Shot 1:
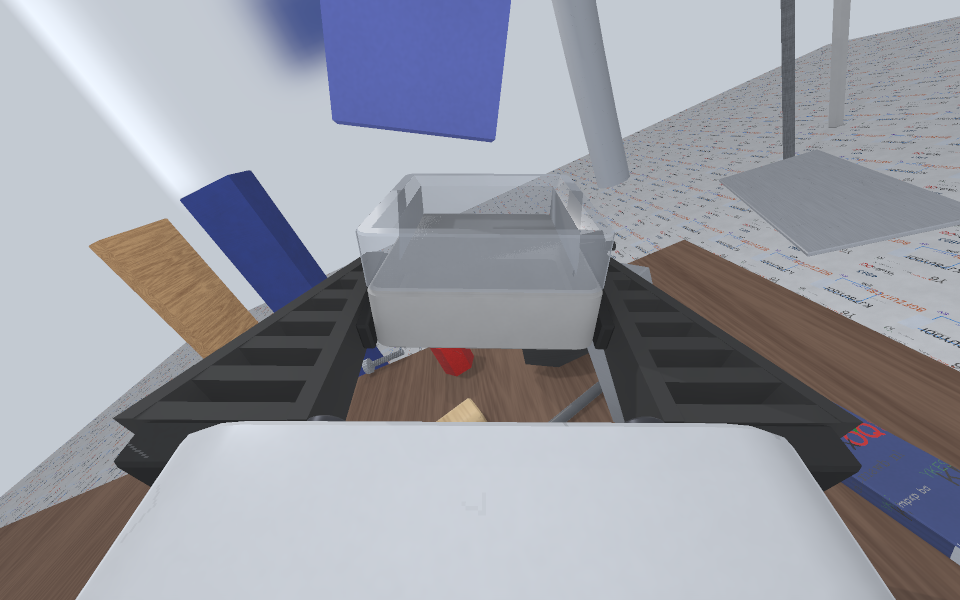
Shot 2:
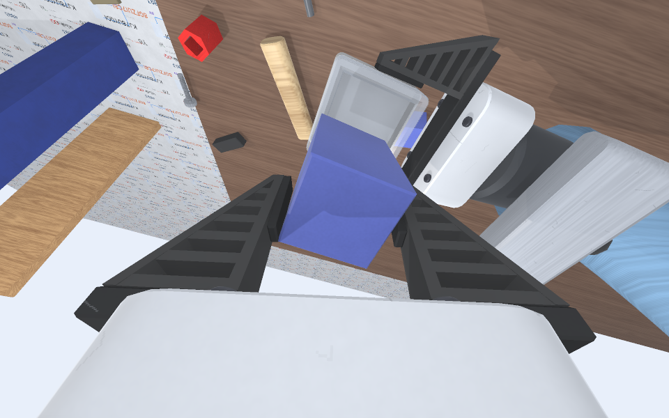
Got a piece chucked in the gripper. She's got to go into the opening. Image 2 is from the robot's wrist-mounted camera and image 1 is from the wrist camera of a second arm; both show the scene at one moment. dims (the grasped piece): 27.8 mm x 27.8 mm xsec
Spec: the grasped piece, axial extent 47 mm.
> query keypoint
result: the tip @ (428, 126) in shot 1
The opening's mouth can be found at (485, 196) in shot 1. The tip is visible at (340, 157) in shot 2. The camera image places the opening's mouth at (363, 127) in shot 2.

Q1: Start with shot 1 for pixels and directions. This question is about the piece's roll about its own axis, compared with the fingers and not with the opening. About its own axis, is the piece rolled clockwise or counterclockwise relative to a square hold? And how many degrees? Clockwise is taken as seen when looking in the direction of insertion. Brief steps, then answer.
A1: Across its tip, its midline runs from (363, 118) to (492, 134)
Square in the fingers, that would run from (360, 121) to (489, 131)
So it's rolled about 21° clockwise
So: clockwise, 21°
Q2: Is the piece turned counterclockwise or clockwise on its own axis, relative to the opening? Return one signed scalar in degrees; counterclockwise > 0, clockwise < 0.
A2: -1
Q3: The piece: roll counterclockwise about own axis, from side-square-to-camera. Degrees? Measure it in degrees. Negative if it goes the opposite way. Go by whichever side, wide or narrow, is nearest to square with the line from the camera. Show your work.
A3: Across its tip, its midline runs from (363, 118) to (492, 134)
Square to the camera, that would run from (361, 119) to (492, 133)
So it's rolled about 10° clockwise
So: -10
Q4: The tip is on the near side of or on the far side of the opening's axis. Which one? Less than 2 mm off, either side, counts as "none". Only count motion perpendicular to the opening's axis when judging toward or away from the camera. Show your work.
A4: Shot 1: tip at (428, 126), opening at (485, 196)
Shot 2: tip at (340, 157), opening at (363, 127)
Let g be the gap along the axis, d the offset away from shot 1's camera, and s the offset to the right in shot 1
s ≈ -11.3 mm
In shot 1 it looks 13.8 mm out along the axis: 0.96 g + 0.27 d + 0.02 s = 13.8
In shot 2 it looks -12.2 mm across the axis (right is positive): -0.85 d + 0.52 s = -12.2
Solving: g = 12.5 mm, d = 7.4 mm
So: far side
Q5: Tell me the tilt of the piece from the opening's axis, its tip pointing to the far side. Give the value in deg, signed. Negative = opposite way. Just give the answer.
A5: -1
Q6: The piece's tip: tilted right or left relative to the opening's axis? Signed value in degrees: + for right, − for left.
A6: -6
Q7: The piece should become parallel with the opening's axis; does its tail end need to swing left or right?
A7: left
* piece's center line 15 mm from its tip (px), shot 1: (430, 36)
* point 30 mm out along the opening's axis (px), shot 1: (486, 12)
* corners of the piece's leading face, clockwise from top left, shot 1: (337, 124), (382, 115), (493, 128), (491, 142)
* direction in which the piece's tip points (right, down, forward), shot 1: [-0.10, 0.86, 0.51]
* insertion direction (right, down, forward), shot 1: [0.00, 0.85, 0.53]
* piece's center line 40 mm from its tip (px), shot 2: (342, 206)
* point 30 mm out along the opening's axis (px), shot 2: (369, 157)
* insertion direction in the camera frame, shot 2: [0.02, -0.60, 0.80]
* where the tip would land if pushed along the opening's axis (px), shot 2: (340, 145)
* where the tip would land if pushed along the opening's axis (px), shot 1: (433, 188)
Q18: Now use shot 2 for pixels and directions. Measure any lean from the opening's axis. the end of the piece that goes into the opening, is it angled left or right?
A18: left
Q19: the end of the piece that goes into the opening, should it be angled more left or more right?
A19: right
